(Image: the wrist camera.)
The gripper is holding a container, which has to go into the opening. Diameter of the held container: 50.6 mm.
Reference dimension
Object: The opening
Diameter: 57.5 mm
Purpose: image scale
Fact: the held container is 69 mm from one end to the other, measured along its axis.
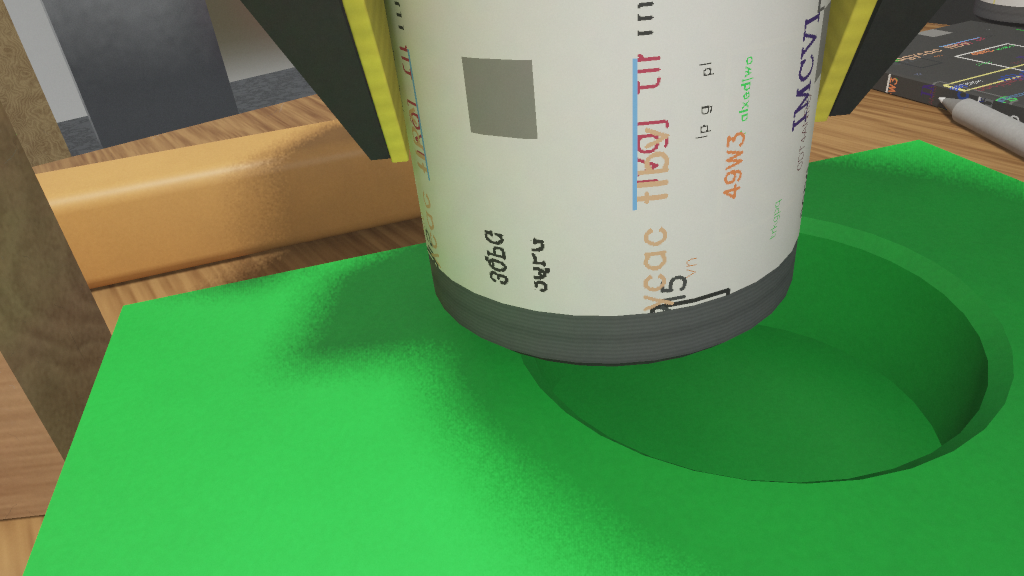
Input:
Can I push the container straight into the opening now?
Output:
No. Shift the container 18.7 mm right and 6.3 mm closer to the camera. Then slide it straight in.
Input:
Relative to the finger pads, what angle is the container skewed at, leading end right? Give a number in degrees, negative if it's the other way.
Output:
0
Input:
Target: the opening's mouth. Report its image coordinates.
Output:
(741, 309)
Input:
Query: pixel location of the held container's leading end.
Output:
(606, 267)
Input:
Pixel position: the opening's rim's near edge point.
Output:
(759, 466)
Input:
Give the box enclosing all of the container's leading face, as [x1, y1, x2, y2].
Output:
[449, 200, 774, 366]
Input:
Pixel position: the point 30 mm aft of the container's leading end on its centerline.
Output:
(601, 58)
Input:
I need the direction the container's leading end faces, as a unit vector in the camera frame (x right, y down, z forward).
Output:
[0.09, 0.85, 0.52]
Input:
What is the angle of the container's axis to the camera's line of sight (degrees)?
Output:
60°
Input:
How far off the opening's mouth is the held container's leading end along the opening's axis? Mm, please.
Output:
2.3 mm
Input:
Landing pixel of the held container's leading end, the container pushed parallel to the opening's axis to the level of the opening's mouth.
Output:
(606, 280)
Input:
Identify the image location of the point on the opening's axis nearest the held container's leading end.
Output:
(742, 295)
